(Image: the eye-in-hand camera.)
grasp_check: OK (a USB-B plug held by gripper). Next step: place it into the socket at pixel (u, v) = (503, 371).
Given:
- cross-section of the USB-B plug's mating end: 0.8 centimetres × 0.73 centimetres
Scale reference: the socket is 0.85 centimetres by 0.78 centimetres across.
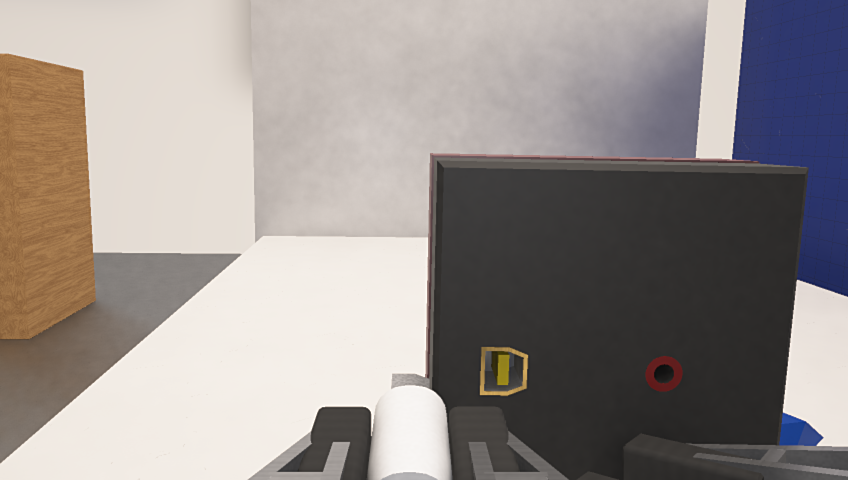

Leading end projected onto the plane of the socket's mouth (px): [410, 386]
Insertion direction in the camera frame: [-0.01, -0.15, 0.99]
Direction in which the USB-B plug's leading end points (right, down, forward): [-0.01, -0.24, 0.97]
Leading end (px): [410, 391]
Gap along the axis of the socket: 2.4 mm
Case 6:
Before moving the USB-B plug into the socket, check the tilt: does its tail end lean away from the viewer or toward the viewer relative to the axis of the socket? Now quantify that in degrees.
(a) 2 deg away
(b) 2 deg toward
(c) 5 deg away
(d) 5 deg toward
c
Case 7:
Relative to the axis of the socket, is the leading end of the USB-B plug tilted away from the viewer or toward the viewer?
Toward
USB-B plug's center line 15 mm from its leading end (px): [410, 429]
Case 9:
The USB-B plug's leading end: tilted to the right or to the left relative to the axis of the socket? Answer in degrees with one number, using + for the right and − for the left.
1
